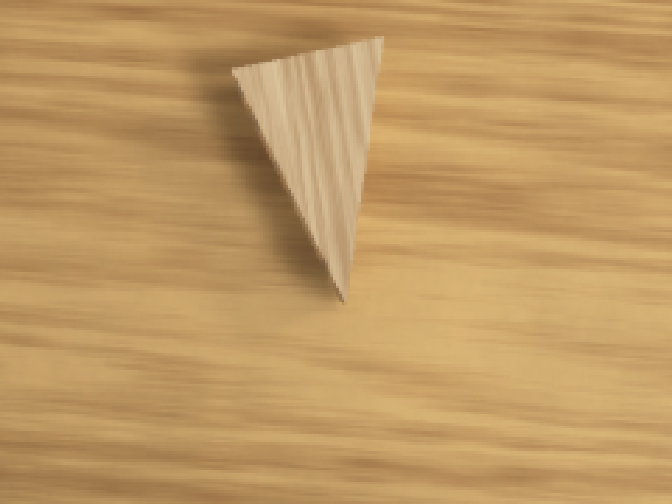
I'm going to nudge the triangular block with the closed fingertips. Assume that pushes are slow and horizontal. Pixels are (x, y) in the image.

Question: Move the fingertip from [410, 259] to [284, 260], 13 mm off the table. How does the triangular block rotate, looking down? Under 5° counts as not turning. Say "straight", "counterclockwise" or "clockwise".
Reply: clockwise
